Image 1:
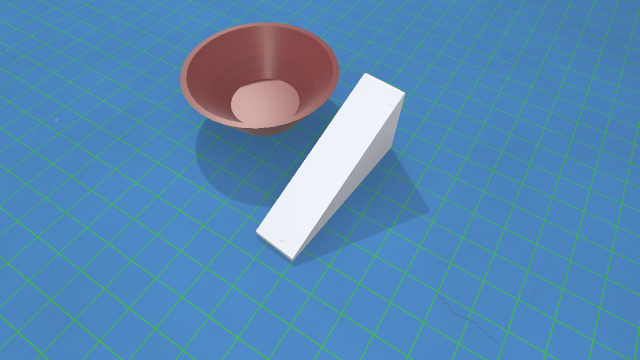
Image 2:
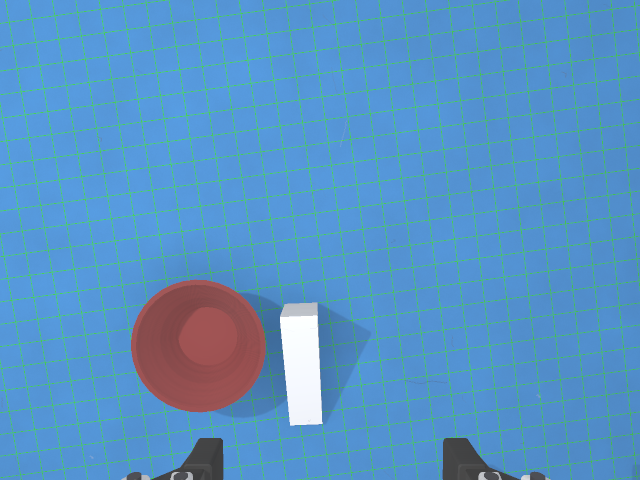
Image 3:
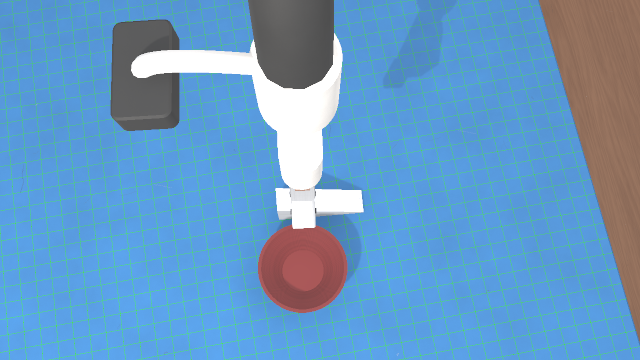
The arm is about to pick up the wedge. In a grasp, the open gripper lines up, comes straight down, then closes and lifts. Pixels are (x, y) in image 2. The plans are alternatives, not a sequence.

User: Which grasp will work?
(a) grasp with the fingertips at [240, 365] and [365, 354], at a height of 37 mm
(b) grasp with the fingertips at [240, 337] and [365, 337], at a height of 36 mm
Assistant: (b)
